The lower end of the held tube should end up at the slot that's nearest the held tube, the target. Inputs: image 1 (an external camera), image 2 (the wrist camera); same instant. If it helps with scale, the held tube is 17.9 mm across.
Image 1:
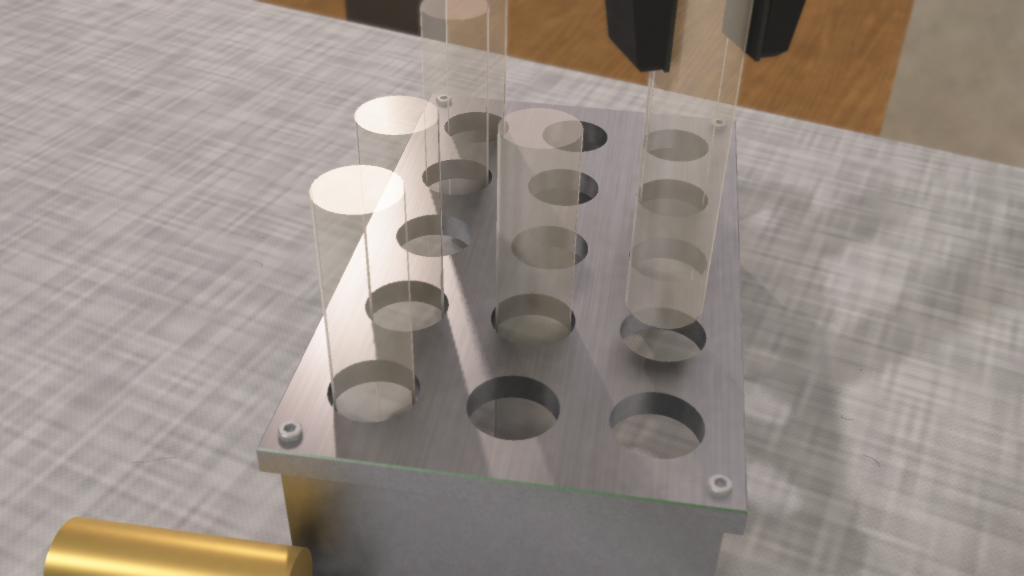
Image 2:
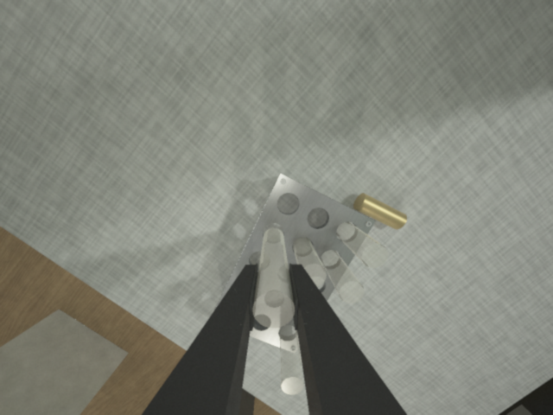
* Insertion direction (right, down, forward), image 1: [-0.02, 0.80, 0.60]
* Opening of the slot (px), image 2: (273, 233)
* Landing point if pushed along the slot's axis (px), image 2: (273, 234)
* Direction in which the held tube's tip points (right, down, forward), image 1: [-0.02, 0.80, 0.60]
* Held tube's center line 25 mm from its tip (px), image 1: (675, 216)
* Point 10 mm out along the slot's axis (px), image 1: (667, 299)
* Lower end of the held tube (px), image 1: (663, 306)
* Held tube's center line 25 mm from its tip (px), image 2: (273, 248)
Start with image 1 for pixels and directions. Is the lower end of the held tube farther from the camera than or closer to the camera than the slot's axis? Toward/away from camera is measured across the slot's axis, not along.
Farther
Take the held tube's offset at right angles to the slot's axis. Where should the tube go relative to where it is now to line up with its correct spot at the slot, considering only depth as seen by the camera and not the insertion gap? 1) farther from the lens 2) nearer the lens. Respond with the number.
2
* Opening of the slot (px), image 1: (663, 333)
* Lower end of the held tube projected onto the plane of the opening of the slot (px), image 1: (660, 331)
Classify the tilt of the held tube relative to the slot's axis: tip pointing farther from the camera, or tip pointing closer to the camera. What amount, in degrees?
0 deg
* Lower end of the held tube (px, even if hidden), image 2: (273, 237)
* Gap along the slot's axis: 7.2 mm
